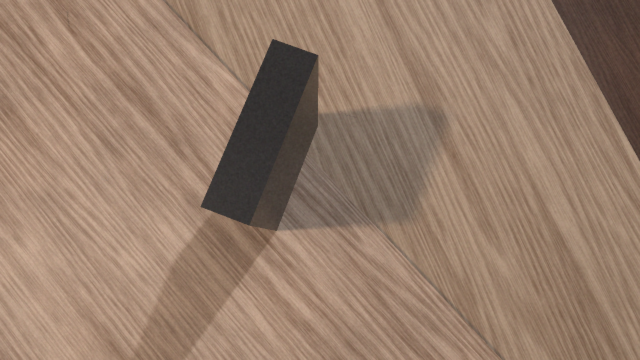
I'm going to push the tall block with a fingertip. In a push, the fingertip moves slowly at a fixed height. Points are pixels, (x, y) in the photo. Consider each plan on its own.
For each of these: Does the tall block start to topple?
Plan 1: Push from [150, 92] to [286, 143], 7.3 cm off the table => Yes.
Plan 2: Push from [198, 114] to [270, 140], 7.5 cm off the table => Yes.
